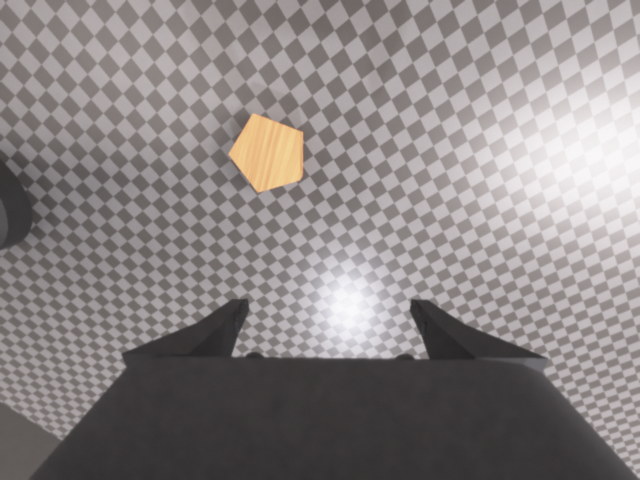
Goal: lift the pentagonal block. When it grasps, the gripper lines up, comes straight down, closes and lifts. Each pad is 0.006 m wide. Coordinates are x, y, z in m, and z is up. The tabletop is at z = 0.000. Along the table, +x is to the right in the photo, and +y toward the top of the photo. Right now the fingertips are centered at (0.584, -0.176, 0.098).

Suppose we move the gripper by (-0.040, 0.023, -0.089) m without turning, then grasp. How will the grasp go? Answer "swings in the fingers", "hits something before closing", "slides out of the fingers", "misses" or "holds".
misses
